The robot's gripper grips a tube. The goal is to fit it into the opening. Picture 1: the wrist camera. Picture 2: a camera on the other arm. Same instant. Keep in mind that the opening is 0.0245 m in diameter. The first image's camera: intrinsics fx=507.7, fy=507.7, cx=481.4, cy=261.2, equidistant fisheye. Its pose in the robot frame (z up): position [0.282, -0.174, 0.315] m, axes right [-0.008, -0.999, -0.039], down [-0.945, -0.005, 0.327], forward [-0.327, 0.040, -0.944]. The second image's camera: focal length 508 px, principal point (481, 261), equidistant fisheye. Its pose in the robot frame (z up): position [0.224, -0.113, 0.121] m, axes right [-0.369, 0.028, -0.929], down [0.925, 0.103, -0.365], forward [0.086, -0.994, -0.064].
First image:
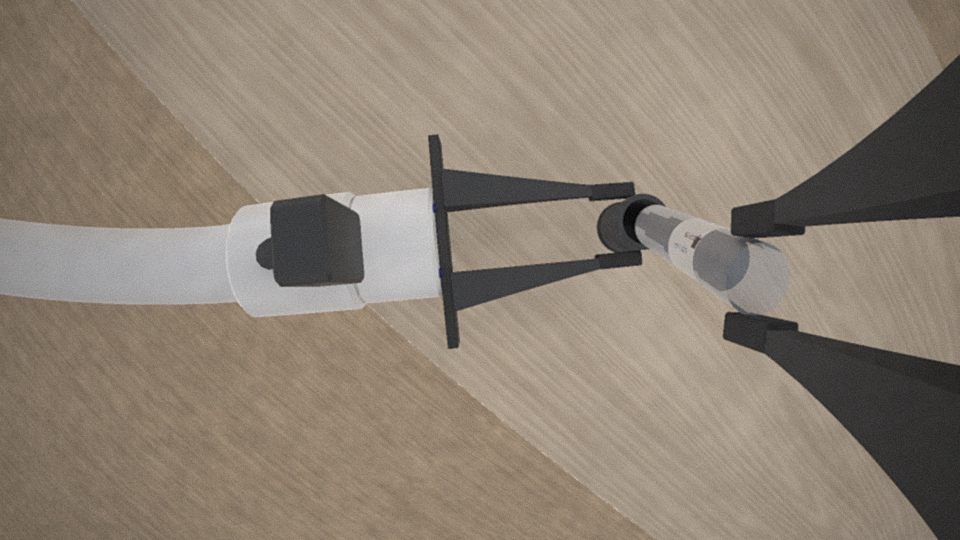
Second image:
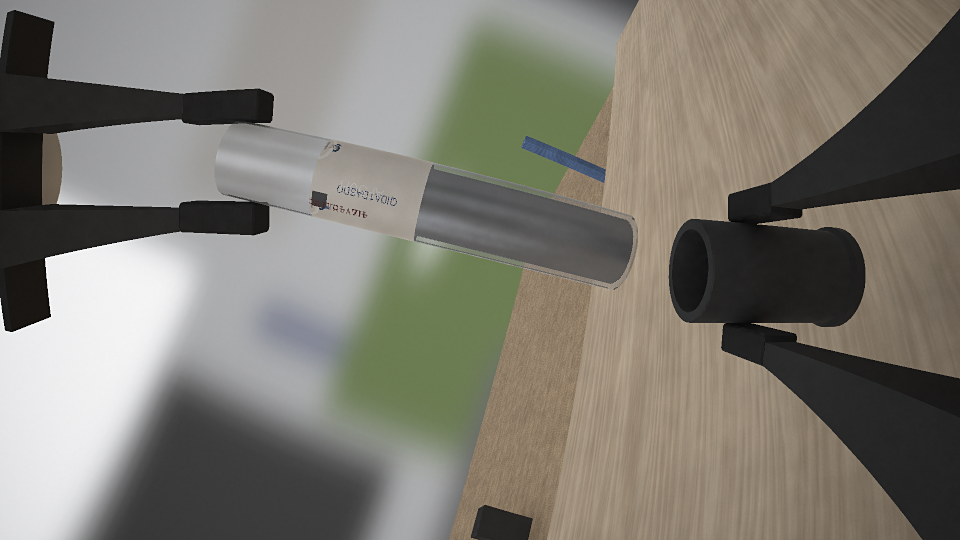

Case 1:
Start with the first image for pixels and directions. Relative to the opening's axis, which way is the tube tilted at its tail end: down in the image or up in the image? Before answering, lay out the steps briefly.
Tip at (655, 226)
50 mm back along its center line: (688, 242)
If it were straight, that would be at (689, 218)
The difference has a component of 23.1 px down in the image
At about 2.47 px/mm, that's 23.1 / 2.47 = 9.4 mm
Its tail end leans asin(9.4 / 50) = 11° that way, so its tip points up in the image
Final answer: down

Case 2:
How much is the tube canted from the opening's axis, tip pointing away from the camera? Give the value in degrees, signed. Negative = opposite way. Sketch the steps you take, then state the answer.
Tip at (655, 226)
50 mm back along its center line: (688, 242)
If it were straight, that would be at (689, 218)
The difference has a component of 6.0 px toward the camera
At about 2.25 px/mm, that's 6.0 / 2.25 = 2.7 mm
Its tail end leans asin(2.7 / 50) = 3° that way, so its tip points away from the camera
Final answer: 3
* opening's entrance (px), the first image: (644, 221)
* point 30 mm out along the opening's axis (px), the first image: (660, 216)
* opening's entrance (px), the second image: (688, 270)
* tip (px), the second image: (623, 253)
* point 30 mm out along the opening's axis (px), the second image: (592, 266)
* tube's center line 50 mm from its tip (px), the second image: (450, 208)
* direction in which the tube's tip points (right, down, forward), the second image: [0.97, 0.24, 0.07]
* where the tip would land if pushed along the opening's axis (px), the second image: (689, 256)
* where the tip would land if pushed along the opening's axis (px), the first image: (644, 228)
